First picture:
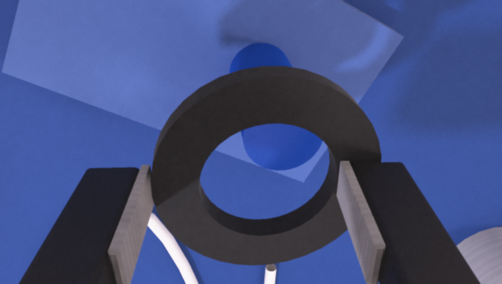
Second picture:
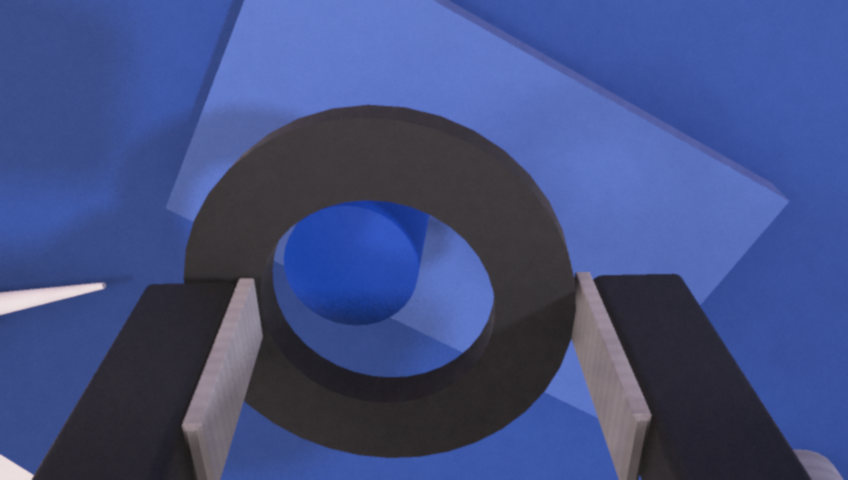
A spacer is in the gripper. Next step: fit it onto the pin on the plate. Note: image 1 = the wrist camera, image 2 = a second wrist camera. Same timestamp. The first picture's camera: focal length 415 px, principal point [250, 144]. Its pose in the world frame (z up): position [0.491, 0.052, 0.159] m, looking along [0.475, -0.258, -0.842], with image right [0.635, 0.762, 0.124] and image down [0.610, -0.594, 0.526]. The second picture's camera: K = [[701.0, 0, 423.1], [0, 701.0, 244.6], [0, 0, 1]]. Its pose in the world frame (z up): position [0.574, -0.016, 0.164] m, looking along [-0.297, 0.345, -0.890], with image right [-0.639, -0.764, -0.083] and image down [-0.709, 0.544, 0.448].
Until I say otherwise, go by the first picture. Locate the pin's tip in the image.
[284, 136]
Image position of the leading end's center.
[265, 169]
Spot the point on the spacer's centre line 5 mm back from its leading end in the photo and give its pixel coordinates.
[268, 181]
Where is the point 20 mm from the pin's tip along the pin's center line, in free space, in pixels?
[301, 183]
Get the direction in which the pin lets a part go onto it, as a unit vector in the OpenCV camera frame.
[-0.12, -0.53, 0.84]
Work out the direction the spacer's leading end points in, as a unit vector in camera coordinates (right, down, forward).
[-0.12, -0.53, 0.84]
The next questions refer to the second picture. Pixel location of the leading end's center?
[382, 286]
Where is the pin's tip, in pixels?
[350, 268]
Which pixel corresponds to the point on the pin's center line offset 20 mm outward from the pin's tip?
[323, 340]
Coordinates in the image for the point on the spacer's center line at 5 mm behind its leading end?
[377, 305]
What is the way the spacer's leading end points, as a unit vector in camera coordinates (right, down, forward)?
[0.08, -0.45, 0.89]
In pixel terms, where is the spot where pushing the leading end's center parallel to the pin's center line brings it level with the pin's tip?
[391, 254]
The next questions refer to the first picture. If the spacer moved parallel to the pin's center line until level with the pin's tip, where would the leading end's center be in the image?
[259, 147]
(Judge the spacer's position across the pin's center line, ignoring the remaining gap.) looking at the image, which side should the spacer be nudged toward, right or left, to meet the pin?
right
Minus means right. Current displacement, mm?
7 mm
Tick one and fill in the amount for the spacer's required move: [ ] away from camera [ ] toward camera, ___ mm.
Toward camera, 1 mm
